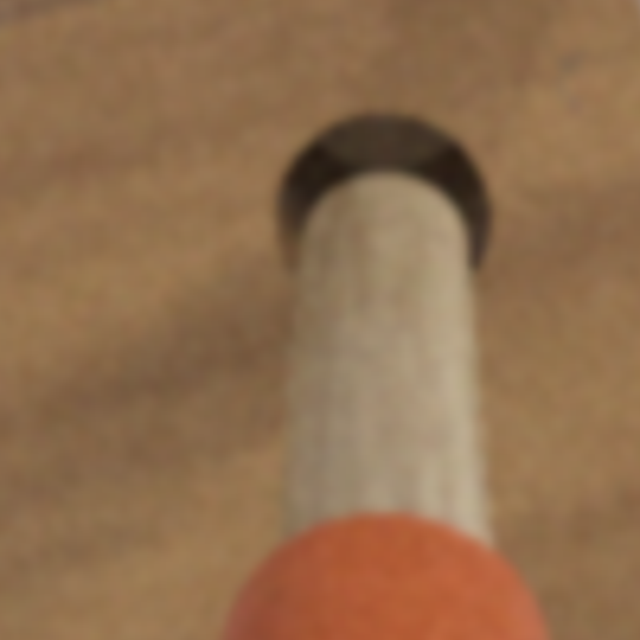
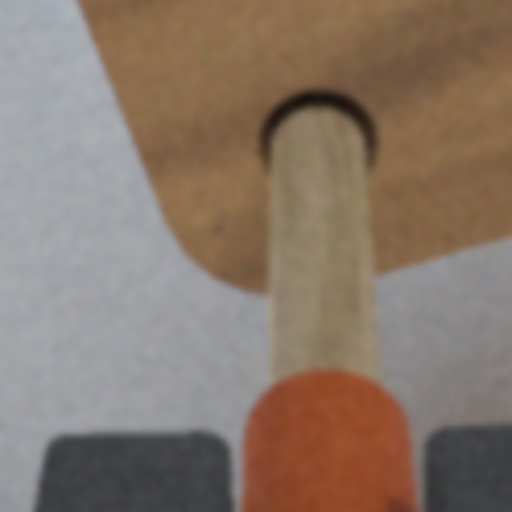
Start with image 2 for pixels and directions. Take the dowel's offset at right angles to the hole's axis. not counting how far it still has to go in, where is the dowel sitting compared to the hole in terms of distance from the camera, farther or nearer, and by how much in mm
nearer, 0.6 mm
